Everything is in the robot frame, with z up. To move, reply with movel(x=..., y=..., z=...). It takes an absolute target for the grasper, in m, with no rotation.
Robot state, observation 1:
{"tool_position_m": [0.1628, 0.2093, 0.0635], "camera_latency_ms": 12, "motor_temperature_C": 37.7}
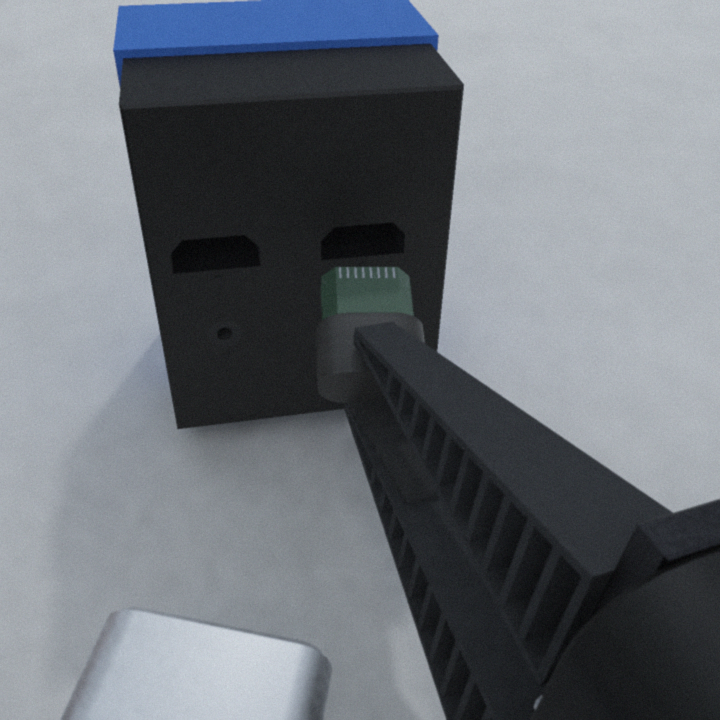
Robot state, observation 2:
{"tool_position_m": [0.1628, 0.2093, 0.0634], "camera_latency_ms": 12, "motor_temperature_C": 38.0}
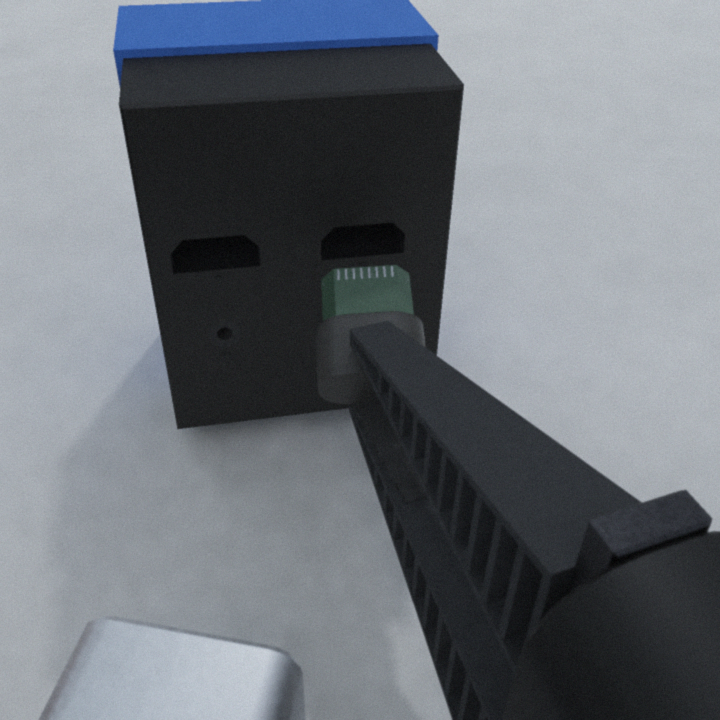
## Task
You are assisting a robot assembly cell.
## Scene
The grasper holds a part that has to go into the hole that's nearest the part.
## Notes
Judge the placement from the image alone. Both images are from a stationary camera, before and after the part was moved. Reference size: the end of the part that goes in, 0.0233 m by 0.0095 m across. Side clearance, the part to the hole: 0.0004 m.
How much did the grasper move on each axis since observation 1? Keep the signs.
[0.0000, 0.0000, -0.0001]

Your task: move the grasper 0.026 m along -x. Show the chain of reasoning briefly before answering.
Now at [0.1628, 0.2093, 0.0634]
Move by [-0.0260, 0.0000, 0.0000]
x: 0.1628 - 0.0260 = 0.1368
y: 0.2093 + 0.0000 = 0.2093
z: 0.0634 + 0.0000 = 0.0634
Answer: movel(x=0.1368, y=0.2093, z=0.0634)
